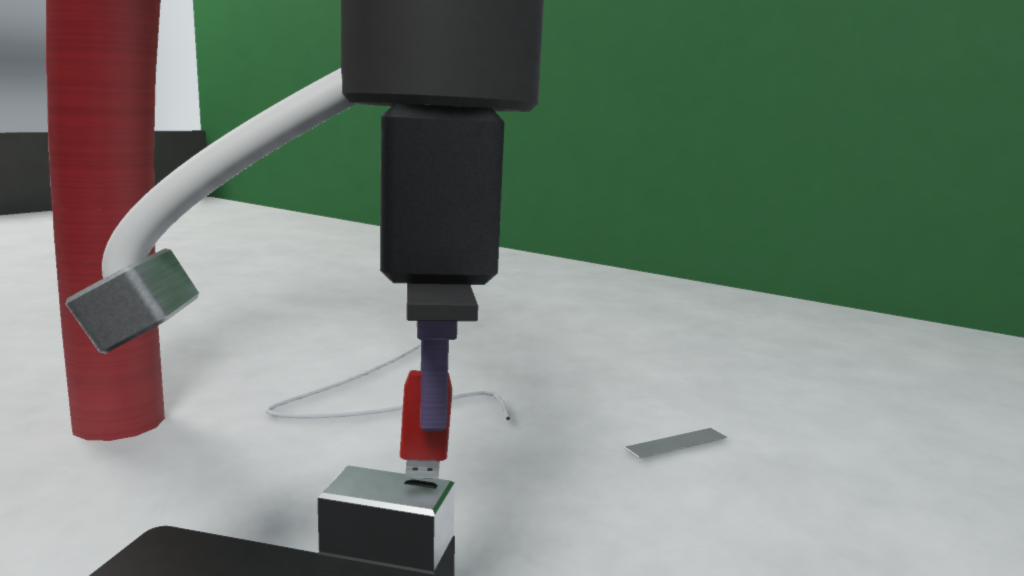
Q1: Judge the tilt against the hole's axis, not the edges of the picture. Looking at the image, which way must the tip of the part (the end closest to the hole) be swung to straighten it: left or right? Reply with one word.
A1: right
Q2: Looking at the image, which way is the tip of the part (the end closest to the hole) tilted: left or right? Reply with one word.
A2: left
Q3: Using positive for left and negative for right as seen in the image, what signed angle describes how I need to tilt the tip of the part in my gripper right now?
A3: -3°
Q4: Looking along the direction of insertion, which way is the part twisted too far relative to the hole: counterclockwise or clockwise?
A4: counterclockwise
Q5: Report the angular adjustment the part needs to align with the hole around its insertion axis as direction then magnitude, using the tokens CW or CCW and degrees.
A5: CW 20
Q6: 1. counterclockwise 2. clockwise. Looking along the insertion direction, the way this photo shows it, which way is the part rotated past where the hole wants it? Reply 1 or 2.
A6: 1
